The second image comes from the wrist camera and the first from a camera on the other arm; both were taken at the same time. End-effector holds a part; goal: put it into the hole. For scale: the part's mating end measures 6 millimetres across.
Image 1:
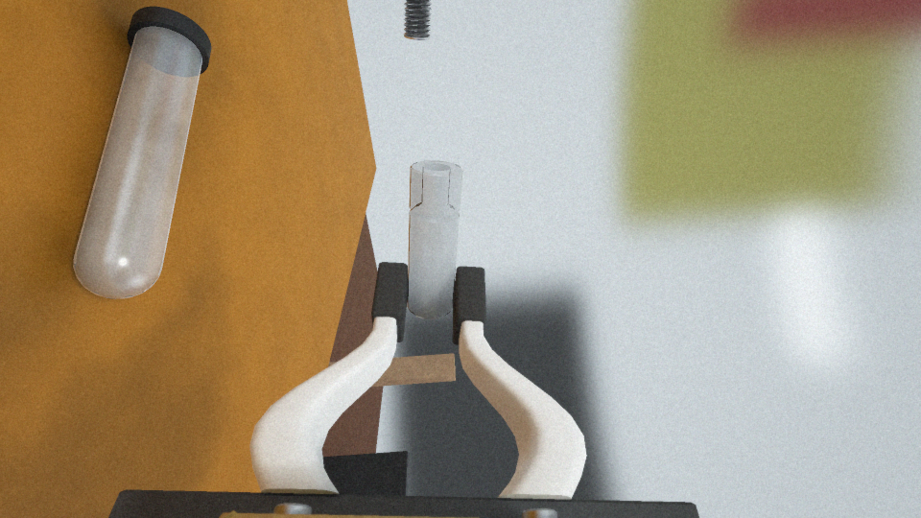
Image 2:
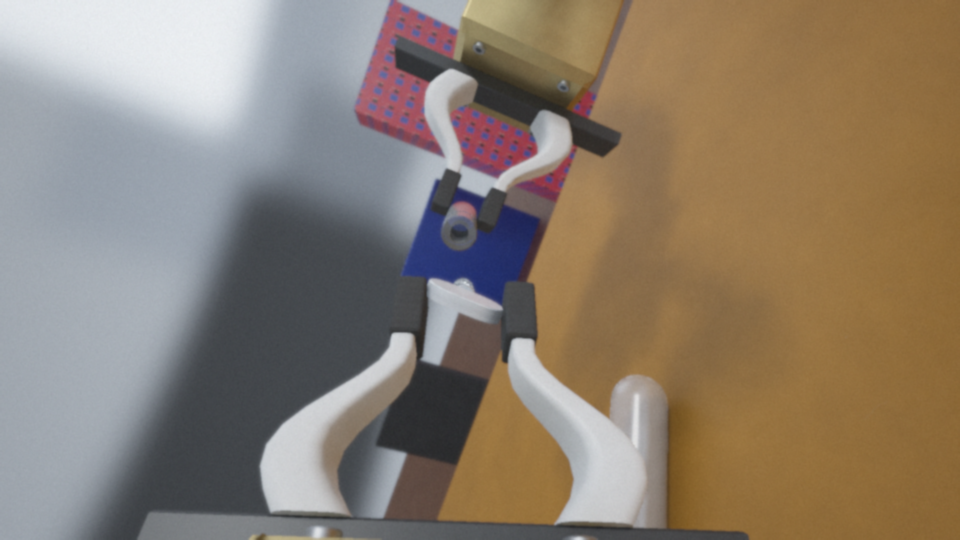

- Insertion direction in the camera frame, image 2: [-0.01, -0.26, 0.97]
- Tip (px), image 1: (417, 37)
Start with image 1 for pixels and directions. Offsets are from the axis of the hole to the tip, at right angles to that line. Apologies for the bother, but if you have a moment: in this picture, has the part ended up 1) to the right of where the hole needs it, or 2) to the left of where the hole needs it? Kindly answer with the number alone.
2
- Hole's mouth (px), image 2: (459, 233)
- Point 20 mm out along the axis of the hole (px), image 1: (441, 71)
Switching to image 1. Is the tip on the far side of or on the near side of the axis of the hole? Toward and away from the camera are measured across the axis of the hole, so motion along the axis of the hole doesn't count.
Far side
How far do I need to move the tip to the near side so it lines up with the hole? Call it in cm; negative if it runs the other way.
1.0
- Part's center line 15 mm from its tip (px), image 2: (464, 298)
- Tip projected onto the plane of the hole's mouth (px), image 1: (414, 155)
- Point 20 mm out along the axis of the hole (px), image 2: (457, 246)
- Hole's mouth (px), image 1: (436, 166)
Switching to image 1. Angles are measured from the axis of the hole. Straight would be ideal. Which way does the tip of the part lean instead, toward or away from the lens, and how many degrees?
Away from the lens, 9°
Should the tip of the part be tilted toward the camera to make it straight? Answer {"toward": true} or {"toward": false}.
{"toward": true}
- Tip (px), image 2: (462, 288)
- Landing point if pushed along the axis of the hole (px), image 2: (464, 265)
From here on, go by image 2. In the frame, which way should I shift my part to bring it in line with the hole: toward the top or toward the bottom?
top
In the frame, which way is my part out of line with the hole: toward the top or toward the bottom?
bottom
